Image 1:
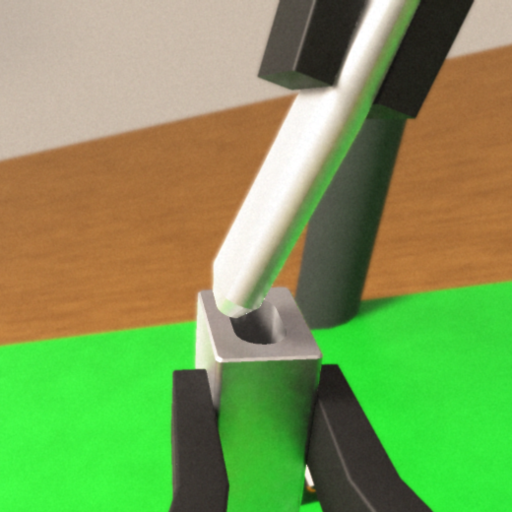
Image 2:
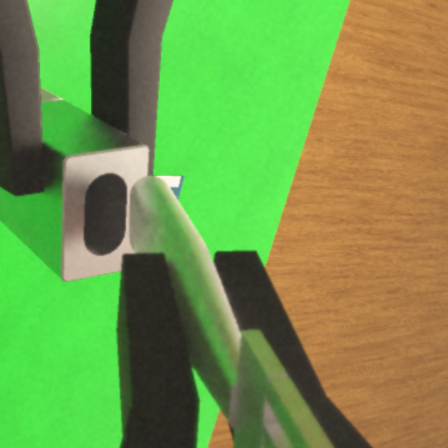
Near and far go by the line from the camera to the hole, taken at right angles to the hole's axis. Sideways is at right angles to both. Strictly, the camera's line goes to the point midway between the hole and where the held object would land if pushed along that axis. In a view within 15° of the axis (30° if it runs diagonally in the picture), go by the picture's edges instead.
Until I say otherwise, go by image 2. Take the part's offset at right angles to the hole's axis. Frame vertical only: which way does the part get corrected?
Toward the bottom

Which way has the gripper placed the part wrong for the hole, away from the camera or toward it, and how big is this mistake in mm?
Away from the camera, 3.2 mm.

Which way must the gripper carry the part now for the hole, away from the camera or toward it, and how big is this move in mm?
Toward the camera, 3.2 mm.

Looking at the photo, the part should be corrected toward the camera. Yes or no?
Yes

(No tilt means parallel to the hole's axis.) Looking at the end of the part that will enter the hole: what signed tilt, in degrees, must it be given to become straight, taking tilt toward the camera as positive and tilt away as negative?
19°

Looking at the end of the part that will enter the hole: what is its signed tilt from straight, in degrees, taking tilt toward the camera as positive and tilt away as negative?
-19°
